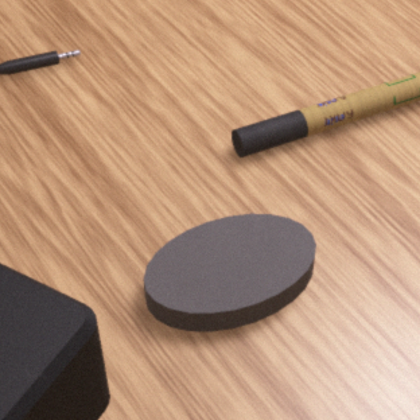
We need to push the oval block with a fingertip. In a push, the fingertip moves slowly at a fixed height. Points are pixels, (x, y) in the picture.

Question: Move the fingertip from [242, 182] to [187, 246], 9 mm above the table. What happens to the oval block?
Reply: It slides, and turns counterclockwise by about 20° (seen from above).
